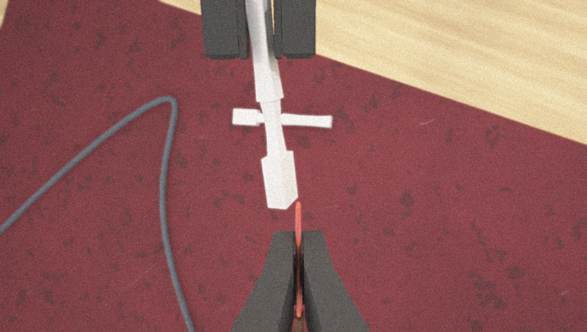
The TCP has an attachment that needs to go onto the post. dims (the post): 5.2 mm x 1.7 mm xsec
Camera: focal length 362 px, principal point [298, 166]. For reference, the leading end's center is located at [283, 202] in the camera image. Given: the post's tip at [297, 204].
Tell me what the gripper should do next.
Tilt the attachment's tail end 5° right, pivoting on its leading end. Roll it 20° counterclockwise, as seen from its tail end. Shift the attachment 5.3 mm right. Then slide it straight on.

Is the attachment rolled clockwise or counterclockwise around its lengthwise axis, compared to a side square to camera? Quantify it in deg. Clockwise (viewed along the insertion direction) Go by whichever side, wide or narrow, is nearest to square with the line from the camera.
clockwise, 28°

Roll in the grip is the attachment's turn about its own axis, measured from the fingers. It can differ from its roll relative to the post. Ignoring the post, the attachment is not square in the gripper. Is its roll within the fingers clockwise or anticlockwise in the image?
Clockwise

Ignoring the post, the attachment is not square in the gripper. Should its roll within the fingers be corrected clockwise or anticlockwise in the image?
Anticlockwise
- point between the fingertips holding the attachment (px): [261, 58]
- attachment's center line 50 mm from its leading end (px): [265, 59]
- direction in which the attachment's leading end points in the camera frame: [0.10, 0.95, 0.31]
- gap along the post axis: 0.6 mm
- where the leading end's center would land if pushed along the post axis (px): [283, 204]
